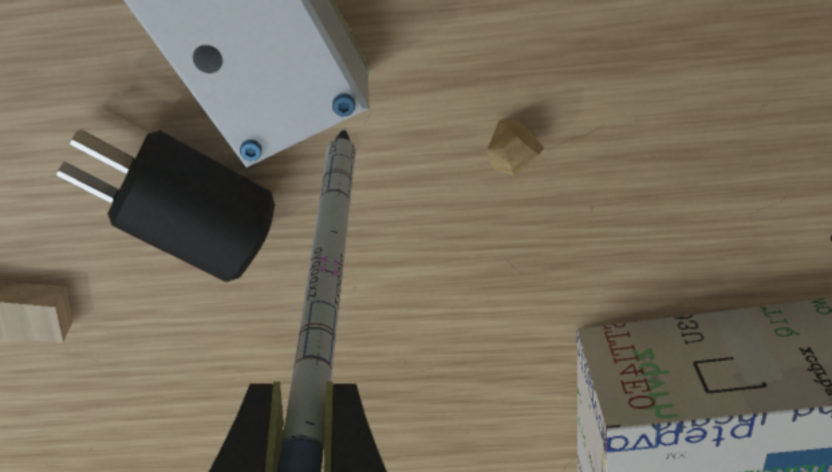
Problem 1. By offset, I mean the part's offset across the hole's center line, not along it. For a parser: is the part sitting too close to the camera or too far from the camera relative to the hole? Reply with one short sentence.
It is too far from the camera.
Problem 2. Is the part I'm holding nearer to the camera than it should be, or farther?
It's farther than it should be.
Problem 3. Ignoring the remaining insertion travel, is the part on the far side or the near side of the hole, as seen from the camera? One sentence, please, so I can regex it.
It is on the far side.
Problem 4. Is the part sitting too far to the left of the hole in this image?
No
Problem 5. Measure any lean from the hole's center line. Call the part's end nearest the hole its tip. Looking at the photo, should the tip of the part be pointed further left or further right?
It should be pointed further left.
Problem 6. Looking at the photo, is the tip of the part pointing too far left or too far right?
It's pointing too far right.
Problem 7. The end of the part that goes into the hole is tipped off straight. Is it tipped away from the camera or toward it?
toward
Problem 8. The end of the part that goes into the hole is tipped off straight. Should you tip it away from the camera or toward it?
away
